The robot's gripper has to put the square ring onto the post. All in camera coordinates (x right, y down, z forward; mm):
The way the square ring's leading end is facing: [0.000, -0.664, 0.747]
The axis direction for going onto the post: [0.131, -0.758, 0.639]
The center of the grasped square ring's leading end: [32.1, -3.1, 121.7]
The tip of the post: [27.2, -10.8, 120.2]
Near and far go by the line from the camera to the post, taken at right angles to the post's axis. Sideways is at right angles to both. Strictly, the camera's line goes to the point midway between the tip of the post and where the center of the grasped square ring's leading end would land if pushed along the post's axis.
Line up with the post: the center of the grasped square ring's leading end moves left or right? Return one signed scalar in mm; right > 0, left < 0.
-4.1
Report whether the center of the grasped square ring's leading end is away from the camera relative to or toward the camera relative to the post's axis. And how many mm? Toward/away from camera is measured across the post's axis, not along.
Away, 7.2 mm
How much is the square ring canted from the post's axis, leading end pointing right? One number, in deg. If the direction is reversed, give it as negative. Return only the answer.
-9
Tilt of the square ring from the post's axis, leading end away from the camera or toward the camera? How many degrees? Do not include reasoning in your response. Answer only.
Away, 7 deg
